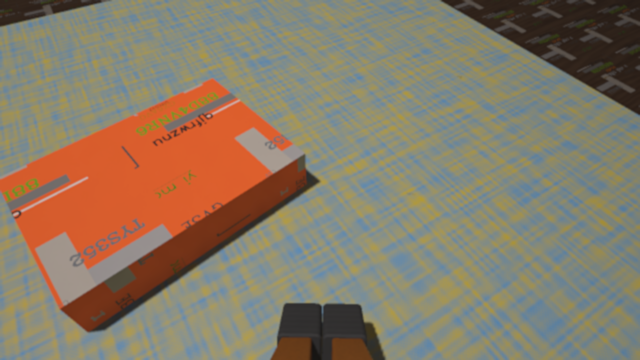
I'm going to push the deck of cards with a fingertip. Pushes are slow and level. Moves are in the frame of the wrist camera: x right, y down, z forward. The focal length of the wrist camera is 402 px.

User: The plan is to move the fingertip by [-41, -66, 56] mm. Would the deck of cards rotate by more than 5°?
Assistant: Yes.

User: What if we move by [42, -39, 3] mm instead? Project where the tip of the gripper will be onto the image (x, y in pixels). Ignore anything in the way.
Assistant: [460, 184]

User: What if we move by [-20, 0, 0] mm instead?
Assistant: [255, 317]

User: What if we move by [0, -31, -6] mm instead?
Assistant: [322, 215]

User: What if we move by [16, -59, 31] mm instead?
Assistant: [364, 130]
